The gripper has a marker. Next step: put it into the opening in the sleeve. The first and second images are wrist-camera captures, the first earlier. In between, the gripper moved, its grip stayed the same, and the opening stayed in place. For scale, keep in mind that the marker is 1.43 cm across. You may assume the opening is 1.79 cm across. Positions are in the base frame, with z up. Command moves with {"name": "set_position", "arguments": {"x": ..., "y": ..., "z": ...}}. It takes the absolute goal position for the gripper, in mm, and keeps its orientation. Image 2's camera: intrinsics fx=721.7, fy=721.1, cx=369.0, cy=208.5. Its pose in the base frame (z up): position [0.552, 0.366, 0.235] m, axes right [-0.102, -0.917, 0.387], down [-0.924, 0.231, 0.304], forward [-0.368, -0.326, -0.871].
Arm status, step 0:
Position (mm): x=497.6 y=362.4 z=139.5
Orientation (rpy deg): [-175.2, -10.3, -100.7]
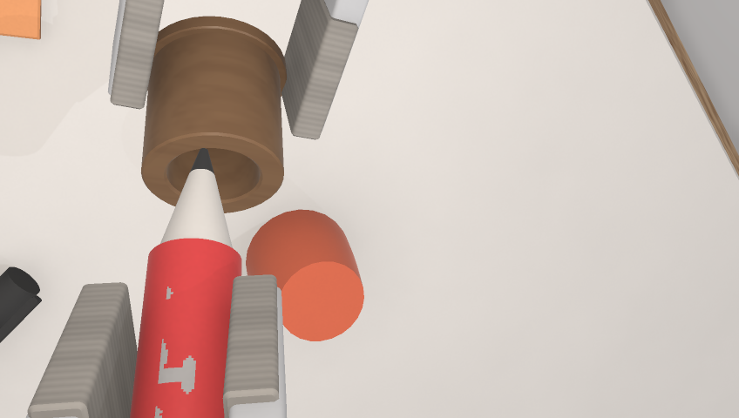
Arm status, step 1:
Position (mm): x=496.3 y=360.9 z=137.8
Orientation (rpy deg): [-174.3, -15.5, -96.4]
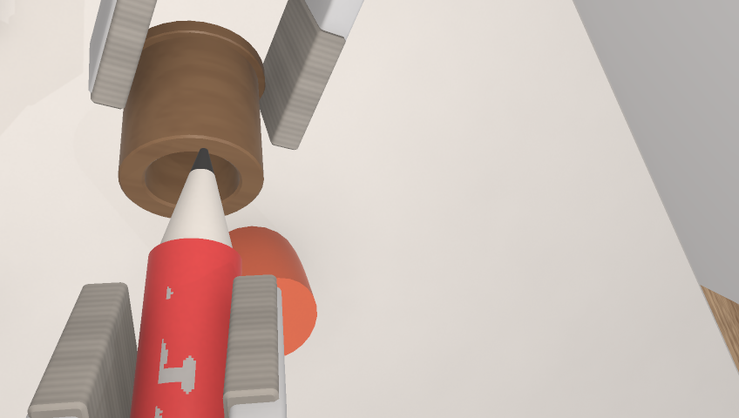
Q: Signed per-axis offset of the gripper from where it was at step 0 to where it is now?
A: x=-1.3 y=-1.5 z=-1.7
